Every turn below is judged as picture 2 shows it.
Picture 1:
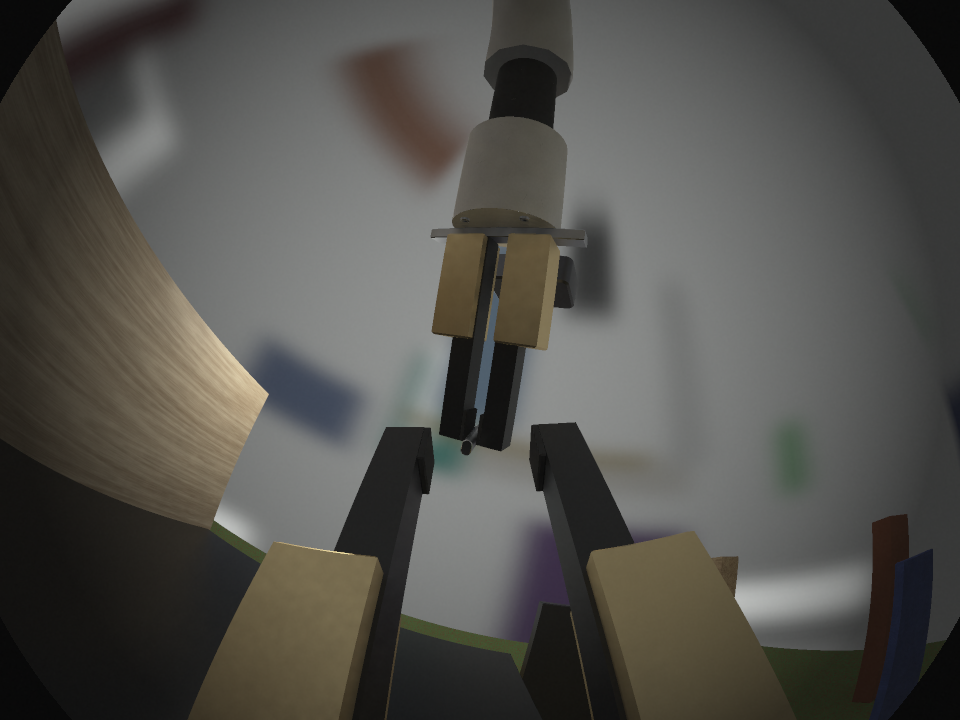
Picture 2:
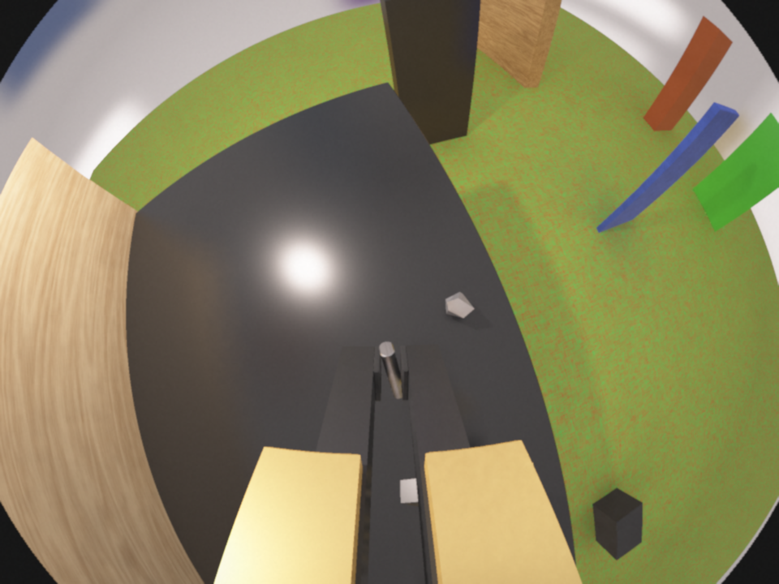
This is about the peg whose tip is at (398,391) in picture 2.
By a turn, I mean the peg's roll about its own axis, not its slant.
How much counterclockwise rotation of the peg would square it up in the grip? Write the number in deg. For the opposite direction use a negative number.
-9

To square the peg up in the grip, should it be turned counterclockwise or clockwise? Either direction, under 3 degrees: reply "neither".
Clockwise
